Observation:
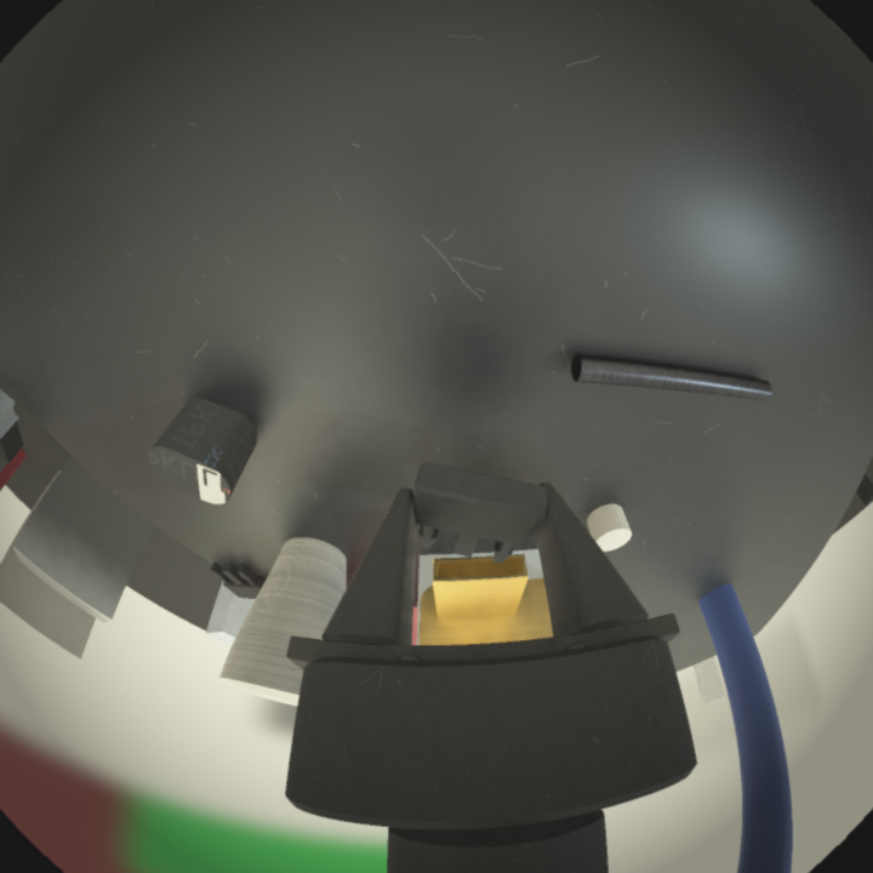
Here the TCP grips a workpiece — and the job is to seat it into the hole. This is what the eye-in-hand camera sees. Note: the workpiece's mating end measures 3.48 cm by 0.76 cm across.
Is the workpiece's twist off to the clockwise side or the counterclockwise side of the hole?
clockwise
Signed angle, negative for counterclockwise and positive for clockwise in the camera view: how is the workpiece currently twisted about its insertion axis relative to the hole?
12°
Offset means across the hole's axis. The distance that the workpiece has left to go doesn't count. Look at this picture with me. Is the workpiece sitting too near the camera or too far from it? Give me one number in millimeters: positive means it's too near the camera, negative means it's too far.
-1 mm
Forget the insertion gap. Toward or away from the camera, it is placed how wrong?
Too far away from the camera
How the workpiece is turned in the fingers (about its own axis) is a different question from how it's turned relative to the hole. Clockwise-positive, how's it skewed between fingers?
+12°
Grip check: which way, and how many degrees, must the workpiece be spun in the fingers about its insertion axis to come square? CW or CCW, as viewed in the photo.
CCW 12°
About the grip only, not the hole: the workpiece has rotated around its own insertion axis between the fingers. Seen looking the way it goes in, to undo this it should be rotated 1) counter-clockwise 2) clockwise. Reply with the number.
1
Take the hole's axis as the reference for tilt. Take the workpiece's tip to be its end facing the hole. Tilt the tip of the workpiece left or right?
Right
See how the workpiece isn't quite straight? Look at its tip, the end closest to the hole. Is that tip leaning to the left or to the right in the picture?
Left
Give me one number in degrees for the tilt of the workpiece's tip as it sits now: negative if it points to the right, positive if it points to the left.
+8°
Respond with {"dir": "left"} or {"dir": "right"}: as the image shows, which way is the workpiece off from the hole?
{"dir": "left"}
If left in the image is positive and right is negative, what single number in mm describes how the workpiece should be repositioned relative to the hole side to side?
-7 mm
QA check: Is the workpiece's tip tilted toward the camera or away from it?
The tip is tilted 7° away from the camera.
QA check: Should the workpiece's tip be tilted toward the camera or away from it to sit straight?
The tip should be tilted 7° toward the camera.
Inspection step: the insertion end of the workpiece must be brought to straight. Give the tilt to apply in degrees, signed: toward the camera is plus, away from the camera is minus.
7°
